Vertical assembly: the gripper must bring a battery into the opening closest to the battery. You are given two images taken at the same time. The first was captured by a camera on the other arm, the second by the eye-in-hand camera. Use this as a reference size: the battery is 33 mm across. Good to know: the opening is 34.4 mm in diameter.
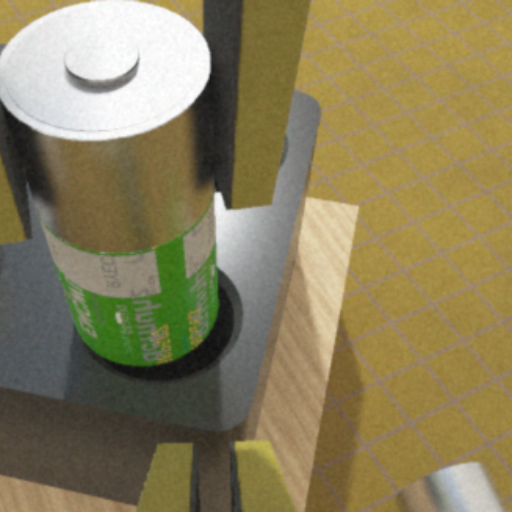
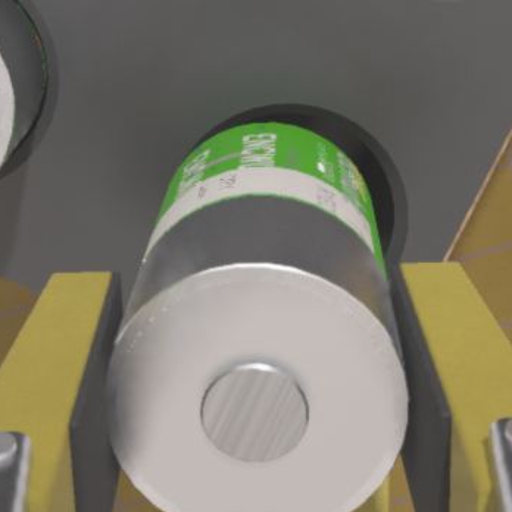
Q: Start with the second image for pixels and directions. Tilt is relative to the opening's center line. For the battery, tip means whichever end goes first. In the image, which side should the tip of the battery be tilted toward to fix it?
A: Left

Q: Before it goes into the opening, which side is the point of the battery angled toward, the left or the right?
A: It's angled toward the right.

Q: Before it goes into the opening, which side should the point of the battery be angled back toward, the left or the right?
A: It should be angled back toward the left.

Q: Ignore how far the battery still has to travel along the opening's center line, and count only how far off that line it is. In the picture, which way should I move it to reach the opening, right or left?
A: right

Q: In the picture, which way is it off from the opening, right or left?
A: left

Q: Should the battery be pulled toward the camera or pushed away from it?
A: pushed
